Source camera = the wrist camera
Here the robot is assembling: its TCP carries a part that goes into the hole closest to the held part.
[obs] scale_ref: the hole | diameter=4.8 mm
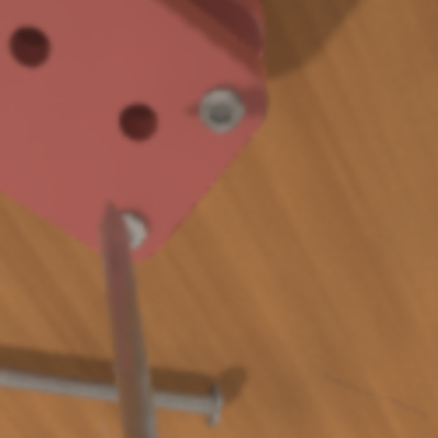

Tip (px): [109, 201]
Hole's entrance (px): [138, 122]
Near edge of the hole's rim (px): [140, 103]
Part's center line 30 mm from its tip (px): [133, 382]
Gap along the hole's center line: 15.3 mm
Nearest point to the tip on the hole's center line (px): [133, 195]
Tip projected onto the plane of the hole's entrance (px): [115, 129]

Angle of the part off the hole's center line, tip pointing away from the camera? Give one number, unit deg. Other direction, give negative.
-1.3

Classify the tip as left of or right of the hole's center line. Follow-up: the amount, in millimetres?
Left, 2.6 mm

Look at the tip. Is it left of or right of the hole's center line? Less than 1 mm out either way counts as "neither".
Left

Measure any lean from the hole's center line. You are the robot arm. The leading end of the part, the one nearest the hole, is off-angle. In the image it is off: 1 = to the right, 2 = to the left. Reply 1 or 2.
2

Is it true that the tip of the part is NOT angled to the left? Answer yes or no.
no
